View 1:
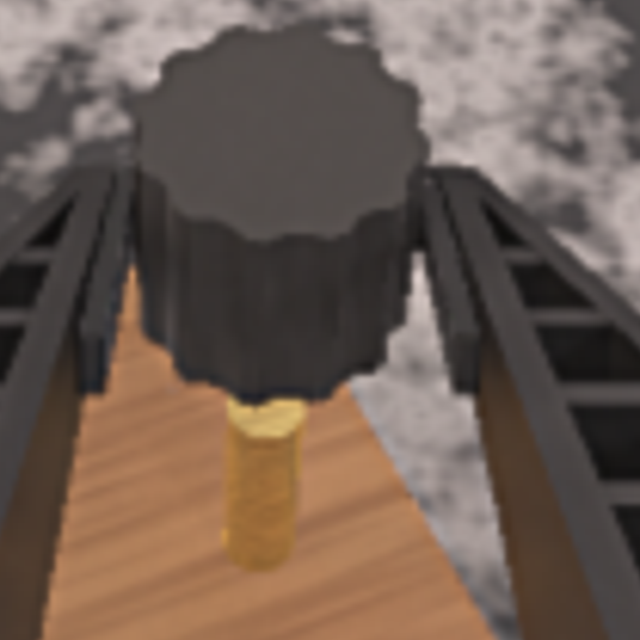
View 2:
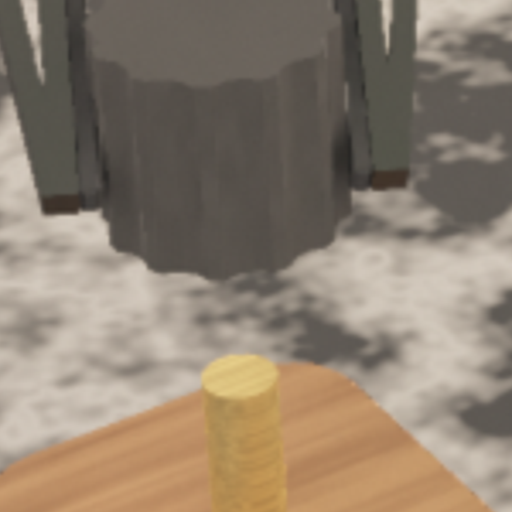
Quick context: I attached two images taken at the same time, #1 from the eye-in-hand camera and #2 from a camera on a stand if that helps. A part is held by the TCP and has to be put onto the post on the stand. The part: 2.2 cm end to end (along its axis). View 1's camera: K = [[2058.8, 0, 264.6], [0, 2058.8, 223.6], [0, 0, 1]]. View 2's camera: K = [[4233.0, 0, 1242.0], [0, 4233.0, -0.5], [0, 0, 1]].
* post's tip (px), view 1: [266, 405]
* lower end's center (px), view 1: [271, 296]
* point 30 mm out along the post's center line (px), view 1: [277, 196]
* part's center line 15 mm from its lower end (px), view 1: [278, 182]
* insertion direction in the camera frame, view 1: [-0.03, 0.65, 0.76]
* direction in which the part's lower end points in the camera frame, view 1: [-0.03, 0.65, 0.76]
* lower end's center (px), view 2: [227, 211]
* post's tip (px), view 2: [239, 375]
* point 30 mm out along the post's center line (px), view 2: [220, 121]
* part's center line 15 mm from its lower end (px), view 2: [217, 81]
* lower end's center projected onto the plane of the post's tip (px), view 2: [239, 366]
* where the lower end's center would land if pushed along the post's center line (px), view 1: [264, 418]
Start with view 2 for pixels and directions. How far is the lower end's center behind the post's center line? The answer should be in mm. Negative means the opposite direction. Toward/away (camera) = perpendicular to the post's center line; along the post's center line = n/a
+1.6
